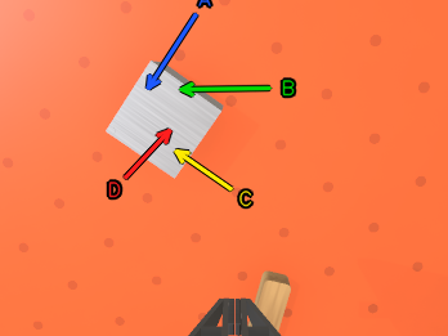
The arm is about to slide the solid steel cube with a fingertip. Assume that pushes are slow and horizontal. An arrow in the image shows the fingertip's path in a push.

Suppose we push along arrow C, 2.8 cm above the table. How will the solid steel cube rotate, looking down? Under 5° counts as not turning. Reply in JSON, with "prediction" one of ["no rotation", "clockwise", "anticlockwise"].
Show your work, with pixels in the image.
The push goes from (230, 188) to (176, 151).
In the image, it goes mostly left.
The center of mass is at (168, 117).
The push's line passes below the center of mass.
Pushing left, below the center of mass, turns it clockwise.
Answer: {"prediction": "clockwise"}
